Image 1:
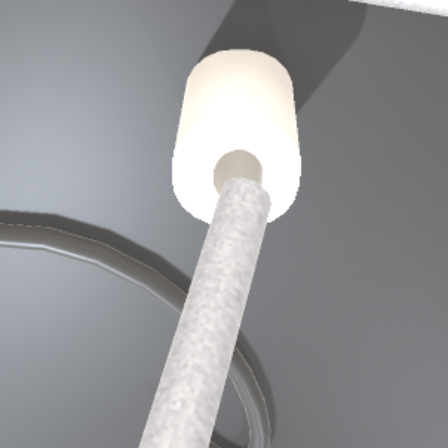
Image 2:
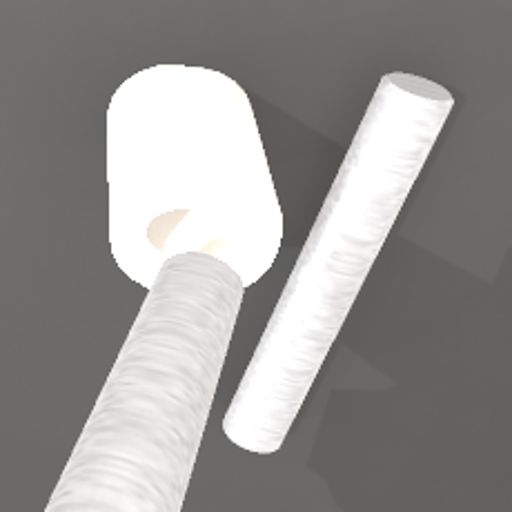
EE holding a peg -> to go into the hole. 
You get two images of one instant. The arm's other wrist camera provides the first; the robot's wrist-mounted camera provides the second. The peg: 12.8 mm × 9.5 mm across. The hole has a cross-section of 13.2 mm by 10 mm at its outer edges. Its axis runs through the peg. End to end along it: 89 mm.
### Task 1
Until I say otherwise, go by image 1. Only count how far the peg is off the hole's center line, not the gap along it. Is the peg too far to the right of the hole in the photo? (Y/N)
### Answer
Y
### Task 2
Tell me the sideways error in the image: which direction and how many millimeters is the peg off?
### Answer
Right, 1.8 mm
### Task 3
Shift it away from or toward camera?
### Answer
Away
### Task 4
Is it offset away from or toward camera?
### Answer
Toward
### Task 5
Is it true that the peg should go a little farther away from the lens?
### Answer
Yes
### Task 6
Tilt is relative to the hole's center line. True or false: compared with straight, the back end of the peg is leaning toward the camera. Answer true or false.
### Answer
false
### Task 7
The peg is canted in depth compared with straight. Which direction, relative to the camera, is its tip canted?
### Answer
Toward the camera
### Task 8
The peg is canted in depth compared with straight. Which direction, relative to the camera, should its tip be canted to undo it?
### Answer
Away from the camera
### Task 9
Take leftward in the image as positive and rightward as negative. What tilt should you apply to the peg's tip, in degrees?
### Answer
12.1°
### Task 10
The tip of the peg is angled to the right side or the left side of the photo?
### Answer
It is angled to the right side.
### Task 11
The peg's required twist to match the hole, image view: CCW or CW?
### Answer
CW
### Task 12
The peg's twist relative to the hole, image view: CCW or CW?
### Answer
CCW
